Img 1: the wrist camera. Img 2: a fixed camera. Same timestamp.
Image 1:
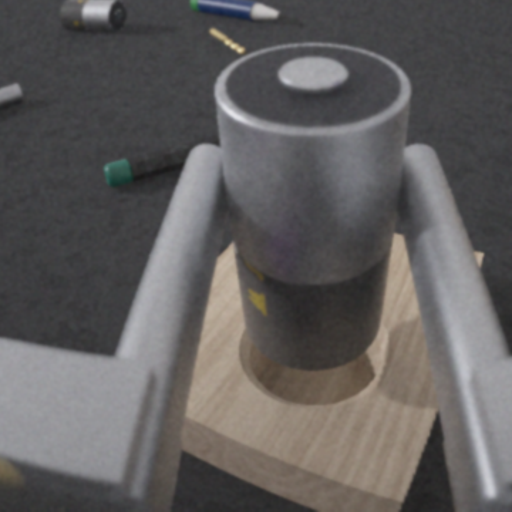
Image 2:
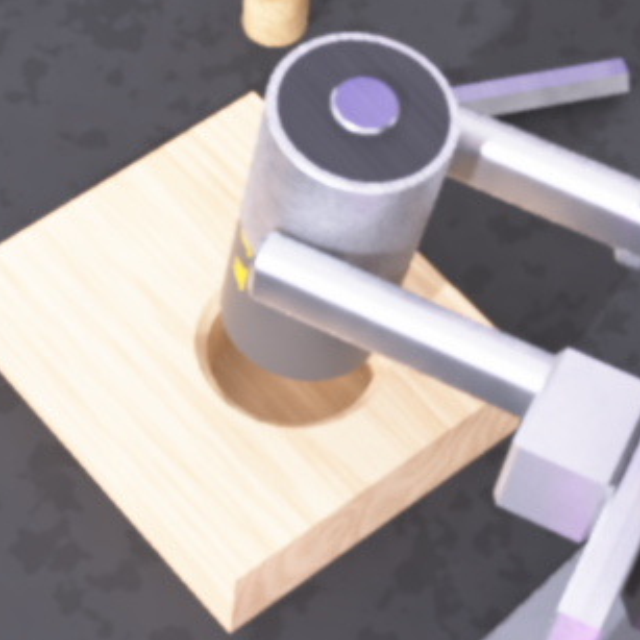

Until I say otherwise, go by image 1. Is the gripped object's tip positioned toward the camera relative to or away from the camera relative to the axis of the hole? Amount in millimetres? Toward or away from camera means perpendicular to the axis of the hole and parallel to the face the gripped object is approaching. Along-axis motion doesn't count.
Toward, 1.1 mm
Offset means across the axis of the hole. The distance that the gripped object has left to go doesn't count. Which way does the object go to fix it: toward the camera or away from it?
Away from the camera, 1.1 mm.
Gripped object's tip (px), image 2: (302, 309)
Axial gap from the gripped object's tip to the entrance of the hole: 11.1 mm
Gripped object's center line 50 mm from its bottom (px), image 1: (313, 79)
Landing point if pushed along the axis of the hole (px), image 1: (312, 350)
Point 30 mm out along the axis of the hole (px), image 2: (306, 229)
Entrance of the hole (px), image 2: (292, 343)
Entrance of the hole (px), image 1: (315, 346)
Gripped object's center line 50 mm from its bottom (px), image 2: (363, 109)
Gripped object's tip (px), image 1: (312, 315)
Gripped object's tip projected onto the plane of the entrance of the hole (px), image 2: (297, 349)
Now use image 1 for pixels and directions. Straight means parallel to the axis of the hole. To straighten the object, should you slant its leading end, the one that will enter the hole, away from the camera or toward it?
toward
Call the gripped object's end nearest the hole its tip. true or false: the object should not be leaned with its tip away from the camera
true
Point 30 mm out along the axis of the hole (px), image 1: (316, 235)
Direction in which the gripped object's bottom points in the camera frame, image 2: [-0.11, 0.46, 0.88]
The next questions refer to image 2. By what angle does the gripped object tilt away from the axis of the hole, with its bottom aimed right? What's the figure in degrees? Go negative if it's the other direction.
-6
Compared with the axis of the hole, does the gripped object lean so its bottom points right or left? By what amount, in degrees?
Left, 6°
